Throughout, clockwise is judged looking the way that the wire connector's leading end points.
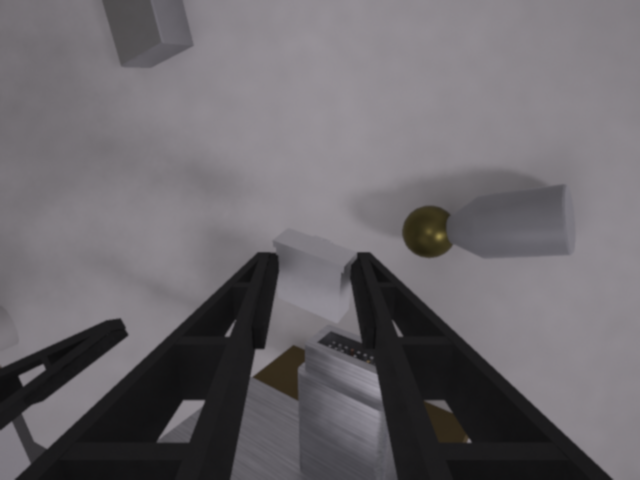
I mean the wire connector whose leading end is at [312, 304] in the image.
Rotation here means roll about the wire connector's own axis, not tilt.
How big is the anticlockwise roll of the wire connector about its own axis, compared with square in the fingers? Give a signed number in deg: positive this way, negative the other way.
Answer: -31
